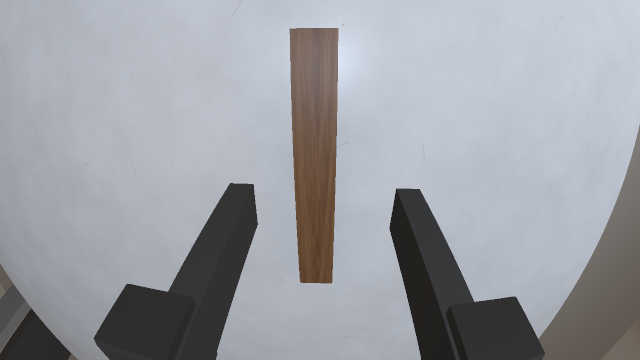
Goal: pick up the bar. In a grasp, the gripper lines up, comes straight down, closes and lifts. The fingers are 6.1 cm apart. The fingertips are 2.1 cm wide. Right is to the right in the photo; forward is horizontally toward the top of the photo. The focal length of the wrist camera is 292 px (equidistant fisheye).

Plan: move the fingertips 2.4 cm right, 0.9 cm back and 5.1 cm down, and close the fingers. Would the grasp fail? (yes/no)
yes
